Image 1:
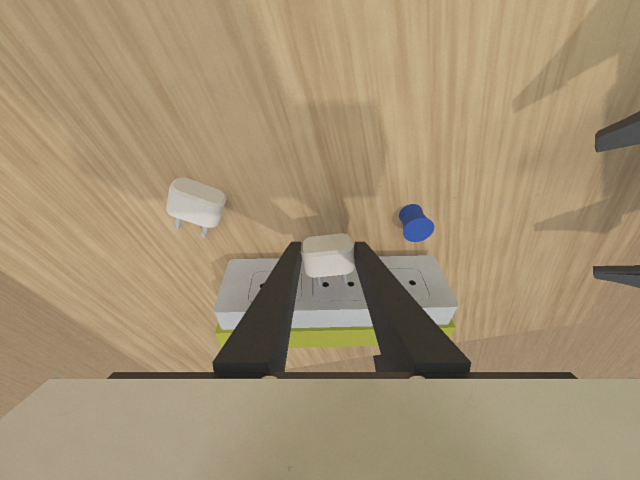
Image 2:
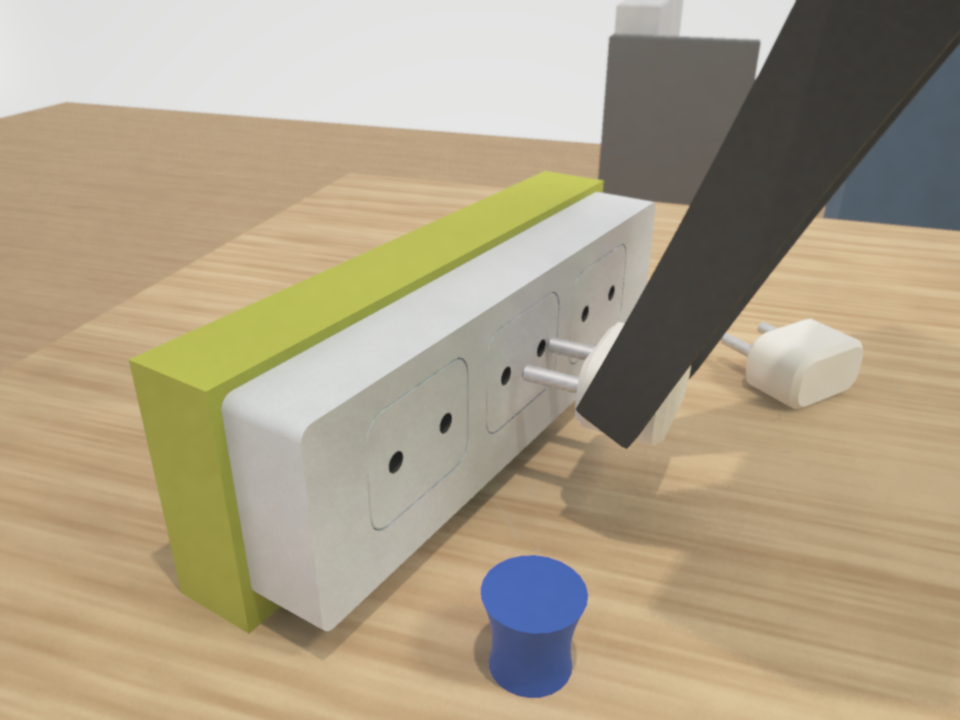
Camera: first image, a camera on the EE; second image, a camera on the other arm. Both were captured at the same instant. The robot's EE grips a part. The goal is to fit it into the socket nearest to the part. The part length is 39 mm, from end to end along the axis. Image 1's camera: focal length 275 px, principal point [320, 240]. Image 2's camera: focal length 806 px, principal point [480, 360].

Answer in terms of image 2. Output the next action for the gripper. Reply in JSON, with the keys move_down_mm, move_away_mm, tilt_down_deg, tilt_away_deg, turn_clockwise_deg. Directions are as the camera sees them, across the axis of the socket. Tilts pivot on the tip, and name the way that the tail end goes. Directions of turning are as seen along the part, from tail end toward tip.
{"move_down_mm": 2.0, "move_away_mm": -3.6, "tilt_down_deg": 3, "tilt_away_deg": -8, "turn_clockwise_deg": -2}

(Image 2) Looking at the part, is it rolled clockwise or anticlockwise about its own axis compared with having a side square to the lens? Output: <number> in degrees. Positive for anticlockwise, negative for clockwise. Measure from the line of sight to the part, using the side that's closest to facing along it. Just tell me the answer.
+28
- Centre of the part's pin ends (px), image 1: [332, 282]
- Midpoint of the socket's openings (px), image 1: [338, 284]
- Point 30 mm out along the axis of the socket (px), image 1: [340, 255]
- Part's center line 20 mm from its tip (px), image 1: [329, 263]
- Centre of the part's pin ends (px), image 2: [537, 357]
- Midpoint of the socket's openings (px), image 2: [524, 361]
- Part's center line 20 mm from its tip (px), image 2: [607, 374]
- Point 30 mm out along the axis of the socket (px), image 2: [627, 392]
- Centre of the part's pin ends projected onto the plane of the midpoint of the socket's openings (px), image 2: [531, 356]
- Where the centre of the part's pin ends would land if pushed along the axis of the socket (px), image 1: [332, 284]
